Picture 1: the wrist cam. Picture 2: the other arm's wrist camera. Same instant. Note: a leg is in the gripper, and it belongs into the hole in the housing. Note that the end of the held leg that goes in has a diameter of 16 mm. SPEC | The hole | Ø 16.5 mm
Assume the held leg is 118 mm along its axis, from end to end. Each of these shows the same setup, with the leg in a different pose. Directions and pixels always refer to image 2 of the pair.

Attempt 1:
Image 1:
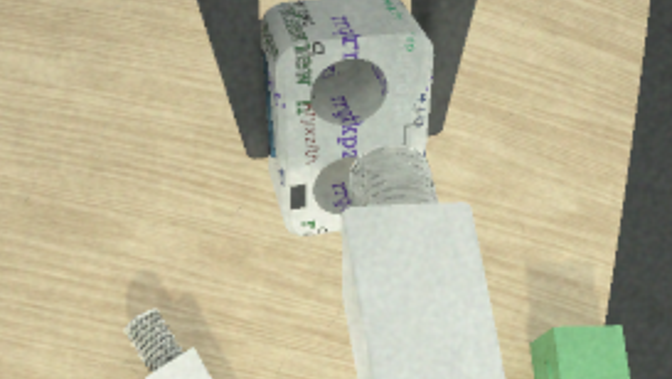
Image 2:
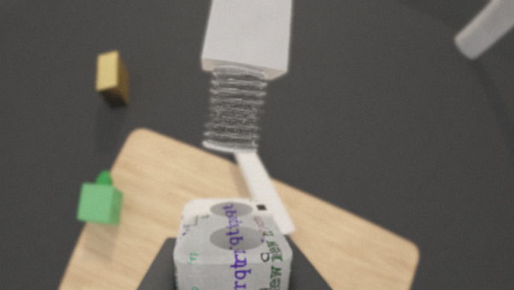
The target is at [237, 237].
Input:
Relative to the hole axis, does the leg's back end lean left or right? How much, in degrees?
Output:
8° right
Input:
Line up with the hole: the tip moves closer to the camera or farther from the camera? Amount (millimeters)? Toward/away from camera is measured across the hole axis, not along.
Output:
4.6 mm closer
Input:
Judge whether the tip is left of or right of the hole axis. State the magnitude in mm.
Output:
2.4 mm left
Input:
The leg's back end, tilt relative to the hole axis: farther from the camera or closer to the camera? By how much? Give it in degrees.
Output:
2° farther
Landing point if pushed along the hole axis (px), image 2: [229, 231]
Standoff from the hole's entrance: 25.5 mm

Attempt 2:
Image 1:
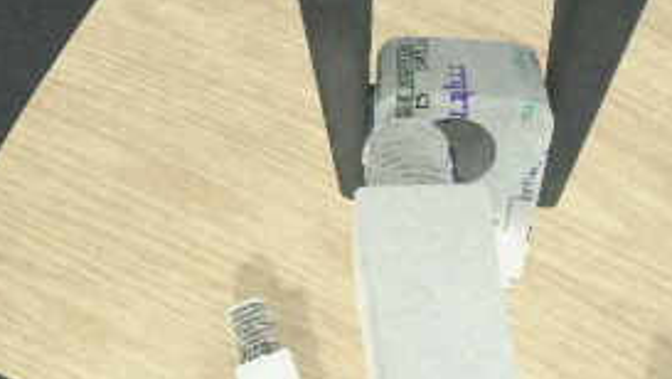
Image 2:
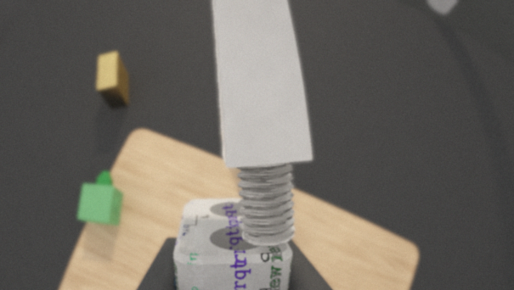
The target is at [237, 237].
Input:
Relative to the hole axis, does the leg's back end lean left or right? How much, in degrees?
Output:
6° left
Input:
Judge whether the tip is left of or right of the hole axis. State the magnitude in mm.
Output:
9.1 mm right
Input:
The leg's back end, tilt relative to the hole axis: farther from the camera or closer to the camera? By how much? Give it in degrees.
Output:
2° farther
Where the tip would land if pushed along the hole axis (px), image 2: [268, 238]
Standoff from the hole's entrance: 0.9 mm
